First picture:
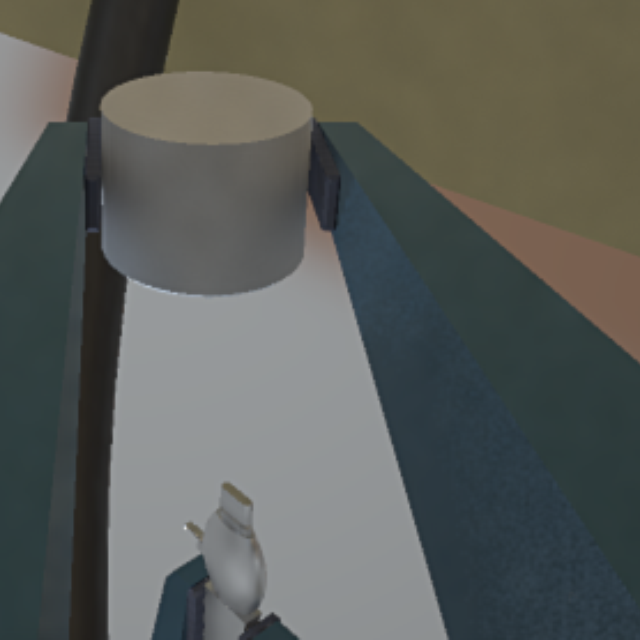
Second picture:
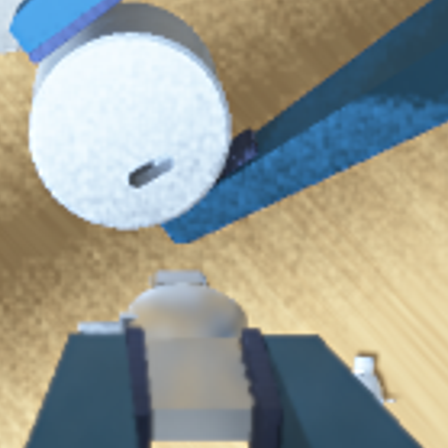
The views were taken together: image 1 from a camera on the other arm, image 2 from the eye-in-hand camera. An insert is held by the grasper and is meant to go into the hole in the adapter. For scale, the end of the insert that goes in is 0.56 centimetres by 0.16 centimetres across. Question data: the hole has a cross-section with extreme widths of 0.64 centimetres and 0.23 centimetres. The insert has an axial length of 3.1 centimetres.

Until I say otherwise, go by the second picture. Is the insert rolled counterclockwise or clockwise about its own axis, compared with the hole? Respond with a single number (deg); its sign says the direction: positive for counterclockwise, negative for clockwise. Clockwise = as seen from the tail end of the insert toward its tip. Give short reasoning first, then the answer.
Across its tip, its midline runs from (150, 278) to (205, 277)
Matched to the hole, that would run from (153, 291) to (202, 264)
So it's rolled about 30° clockwise
Answer: -30
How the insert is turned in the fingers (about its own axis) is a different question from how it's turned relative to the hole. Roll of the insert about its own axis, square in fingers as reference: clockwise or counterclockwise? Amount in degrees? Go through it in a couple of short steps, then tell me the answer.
Across its tip, its midline runs from (150, 278) to (205, 277)
Square in the fingers, that would run from (150, 277) to (205, 278)
So it's rolled about 1° counterclockwise
Answer: counterclockwise, 1°
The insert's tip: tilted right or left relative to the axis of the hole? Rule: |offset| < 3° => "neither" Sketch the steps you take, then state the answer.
Tip at (177, 278)
30 mm back along its center line: (200, 418)
If it were straight, that would be at (200, 418)
The difference has a component of 0.0 px right
At about 12.42 px/mm, that's 0.0 / 12.42 = 0.0 mm
Its tail end leans asin(0.0 / 30) = 0° that way
Answer: neither
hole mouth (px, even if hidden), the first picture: (244, 245)
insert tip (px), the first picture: (236, 493)
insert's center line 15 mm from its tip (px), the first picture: (233, 582)
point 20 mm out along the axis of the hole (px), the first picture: (239, 383)
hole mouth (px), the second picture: (151, 170)
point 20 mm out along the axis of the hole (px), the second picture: (159, 227)
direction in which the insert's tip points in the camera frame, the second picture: [0.04, -0.41, 0.91]
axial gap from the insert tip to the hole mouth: 36.5 mm
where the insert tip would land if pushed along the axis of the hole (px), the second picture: (159, 165)
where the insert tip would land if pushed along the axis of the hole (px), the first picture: (246, 250)
